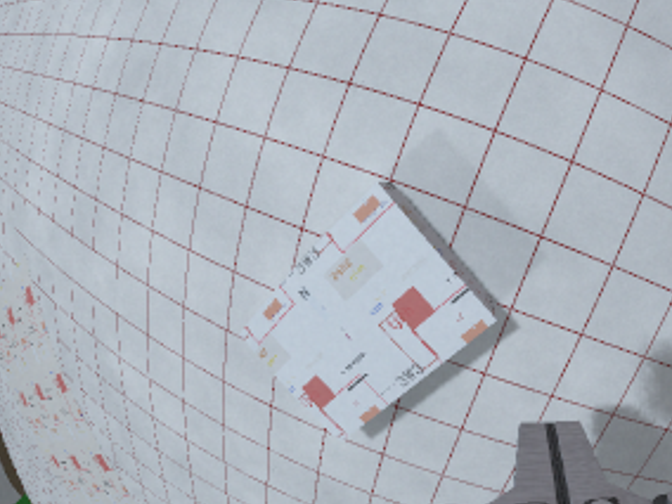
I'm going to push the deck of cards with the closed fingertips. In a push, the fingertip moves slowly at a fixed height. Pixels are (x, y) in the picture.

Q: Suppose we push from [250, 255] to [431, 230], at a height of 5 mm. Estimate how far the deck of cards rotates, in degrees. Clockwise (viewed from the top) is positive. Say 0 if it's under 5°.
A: 27
